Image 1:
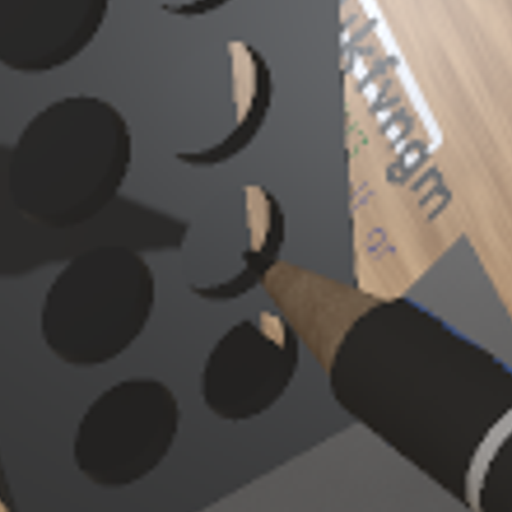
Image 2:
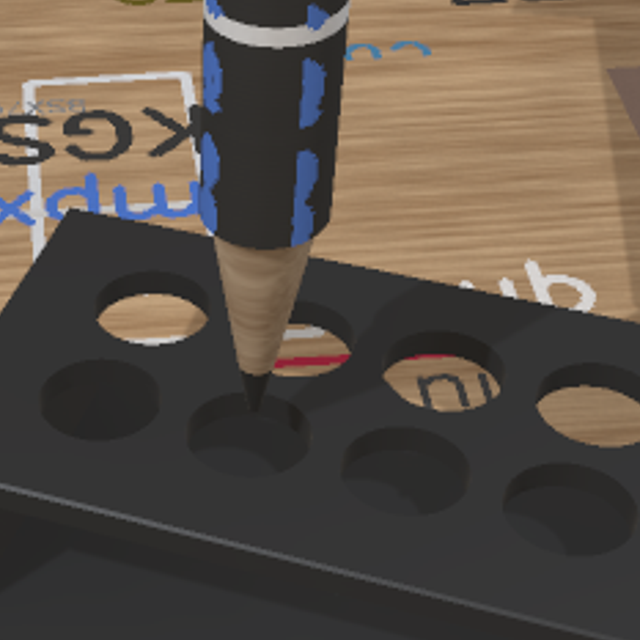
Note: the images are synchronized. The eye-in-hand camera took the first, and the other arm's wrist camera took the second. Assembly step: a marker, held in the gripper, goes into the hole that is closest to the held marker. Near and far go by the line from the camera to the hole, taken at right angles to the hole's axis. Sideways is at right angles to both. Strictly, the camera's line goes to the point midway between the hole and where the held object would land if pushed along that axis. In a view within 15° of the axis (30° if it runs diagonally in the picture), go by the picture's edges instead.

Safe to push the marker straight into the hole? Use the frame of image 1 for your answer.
Yes. It's lined up and straight, so guide it straight in.
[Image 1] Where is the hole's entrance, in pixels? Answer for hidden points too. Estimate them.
[233, 243]
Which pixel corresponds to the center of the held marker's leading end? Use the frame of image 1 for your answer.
[247, 254]
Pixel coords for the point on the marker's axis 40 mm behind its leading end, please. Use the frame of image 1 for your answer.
[457, 413]
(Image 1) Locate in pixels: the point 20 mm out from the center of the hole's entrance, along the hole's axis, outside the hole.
[326, 313]
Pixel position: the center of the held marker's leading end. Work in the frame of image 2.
[254, 408]
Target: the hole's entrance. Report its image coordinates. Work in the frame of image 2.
[248, 433]
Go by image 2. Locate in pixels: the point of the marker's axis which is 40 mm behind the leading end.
[270, 100]
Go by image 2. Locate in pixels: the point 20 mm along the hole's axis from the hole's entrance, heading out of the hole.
[256, 297]
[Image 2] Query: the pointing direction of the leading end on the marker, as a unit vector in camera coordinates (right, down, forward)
[0.04, 0.65, 0.75]
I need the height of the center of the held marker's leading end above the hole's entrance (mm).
4 mm
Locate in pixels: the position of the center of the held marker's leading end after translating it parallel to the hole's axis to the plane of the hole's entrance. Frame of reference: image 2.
[252, 432]
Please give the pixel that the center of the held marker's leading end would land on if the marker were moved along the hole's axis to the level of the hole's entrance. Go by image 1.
[231, 242]
